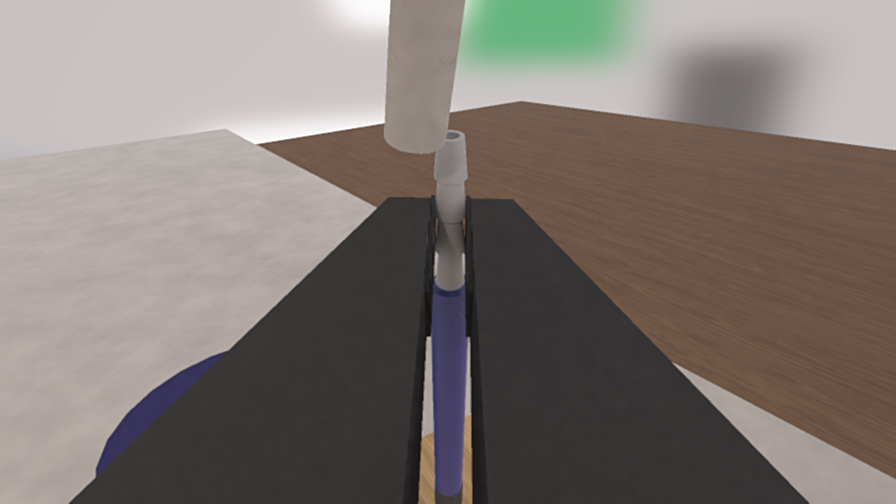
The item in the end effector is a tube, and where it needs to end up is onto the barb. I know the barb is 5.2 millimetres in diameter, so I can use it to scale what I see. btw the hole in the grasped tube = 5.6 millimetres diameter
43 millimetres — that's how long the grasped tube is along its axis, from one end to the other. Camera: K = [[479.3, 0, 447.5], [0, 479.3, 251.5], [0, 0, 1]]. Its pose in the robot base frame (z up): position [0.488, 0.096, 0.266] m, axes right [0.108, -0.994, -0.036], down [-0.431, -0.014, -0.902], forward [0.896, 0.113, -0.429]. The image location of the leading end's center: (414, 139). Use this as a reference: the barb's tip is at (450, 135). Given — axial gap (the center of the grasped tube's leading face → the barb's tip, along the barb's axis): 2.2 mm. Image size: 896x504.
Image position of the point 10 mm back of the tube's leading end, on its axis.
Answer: (421, 64)
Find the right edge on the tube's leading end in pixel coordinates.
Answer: (445, 142)
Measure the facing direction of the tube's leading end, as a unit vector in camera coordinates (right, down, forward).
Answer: [-0.13, 0.73, 0.67]
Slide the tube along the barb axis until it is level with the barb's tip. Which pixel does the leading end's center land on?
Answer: (415, 154)
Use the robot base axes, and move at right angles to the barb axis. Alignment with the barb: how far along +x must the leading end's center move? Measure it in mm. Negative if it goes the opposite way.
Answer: 6.6
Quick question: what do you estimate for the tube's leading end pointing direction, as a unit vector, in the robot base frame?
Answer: [0.27, 0.19, -0.94]
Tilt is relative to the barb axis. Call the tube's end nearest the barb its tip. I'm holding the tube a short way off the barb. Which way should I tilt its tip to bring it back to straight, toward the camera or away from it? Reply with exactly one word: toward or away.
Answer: toward
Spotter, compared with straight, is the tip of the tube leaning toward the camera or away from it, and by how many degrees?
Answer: Away from the camera, 5.2°
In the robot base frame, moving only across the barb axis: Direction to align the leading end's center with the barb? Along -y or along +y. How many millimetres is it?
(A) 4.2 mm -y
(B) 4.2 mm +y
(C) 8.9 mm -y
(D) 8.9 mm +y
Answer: A
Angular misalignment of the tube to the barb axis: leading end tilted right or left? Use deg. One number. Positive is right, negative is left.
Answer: -7.1
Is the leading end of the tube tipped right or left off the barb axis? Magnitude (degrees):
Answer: 7.1° left
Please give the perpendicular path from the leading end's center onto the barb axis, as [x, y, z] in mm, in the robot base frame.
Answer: [6.6, -4.2, 1.1]
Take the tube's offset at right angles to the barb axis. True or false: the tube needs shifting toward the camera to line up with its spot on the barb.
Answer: False
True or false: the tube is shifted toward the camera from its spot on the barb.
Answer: True
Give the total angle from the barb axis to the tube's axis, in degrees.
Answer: 8.8
